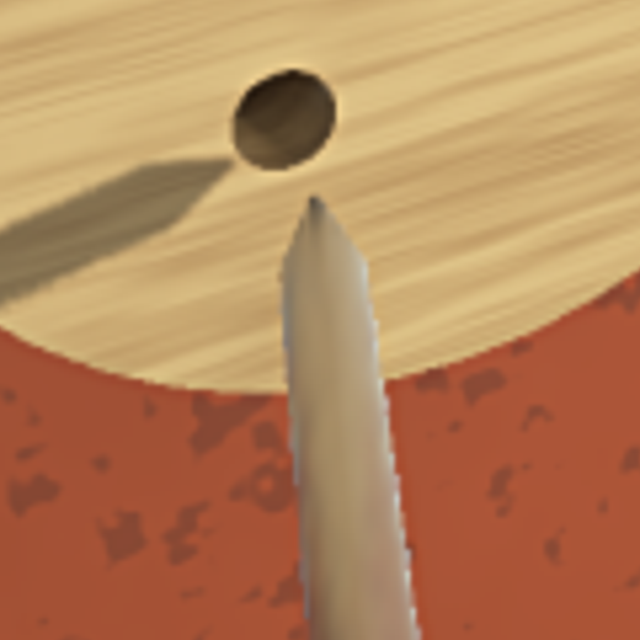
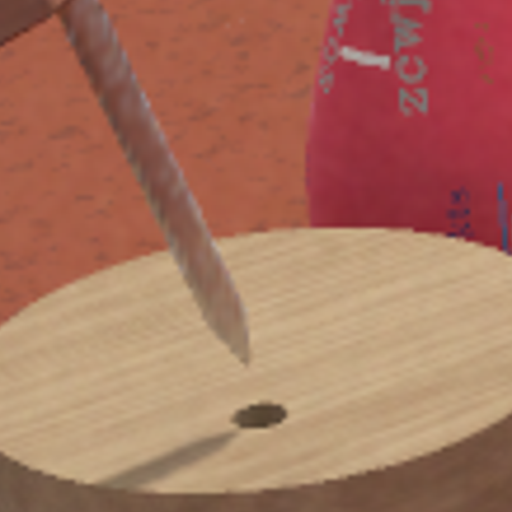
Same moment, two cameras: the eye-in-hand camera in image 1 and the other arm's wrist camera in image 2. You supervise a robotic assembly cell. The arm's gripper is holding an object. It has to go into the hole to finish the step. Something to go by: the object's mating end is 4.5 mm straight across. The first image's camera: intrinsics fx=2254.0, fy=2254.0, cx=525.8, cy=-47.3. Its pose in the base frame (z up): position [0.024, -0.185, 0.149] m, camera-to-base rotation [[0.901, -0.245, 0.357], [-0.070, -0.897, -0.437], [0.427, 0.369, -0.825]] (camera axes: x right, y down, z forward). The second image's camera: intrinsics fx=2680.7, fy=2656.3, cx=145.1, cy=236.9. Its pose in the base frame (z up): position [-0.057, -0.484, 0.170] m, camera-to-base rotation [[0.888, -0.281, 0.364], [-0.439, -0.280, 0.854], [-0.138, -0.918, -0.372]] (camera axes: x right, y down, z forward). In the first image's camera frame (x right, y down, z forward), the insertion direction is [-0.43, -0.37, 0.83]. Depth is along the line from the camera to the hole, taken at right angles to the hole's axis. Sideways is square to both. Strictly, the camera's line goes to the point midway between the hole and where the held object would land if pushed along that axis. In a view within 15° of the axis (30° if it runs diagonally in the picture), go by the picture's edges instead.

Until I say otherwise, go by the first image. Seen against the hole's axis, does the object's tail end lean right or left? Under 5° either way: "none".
Left
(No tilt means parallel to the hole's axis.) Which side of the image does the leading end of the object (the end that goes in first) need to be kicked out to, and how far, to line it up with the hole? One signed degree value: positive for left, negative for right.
16.6°
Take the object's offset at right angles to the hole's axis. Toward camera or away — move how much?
0.6 mm toward the camera.
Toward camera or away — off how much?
0.6 mm away from the camera.
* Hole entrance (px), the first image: [284, 120]
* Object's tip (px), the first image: [314, 200]
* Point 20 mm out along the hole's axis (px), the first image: [424, 298]
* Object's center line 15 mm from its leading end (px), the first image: [334, 375]
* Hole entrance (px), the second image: [259, 416]
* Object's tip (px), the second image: [249, 364]
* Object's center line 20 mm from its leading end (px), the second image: [179, 218]
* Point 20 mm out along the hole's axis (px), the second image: [236, 248]
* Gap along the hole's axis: 0.70 cm
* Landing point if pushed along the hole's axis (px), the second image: [257, 422]
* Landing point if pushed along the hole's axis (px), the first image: [271, 142]
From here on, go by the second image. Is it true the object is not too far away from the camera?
Yes
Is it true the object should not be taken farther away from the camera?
No
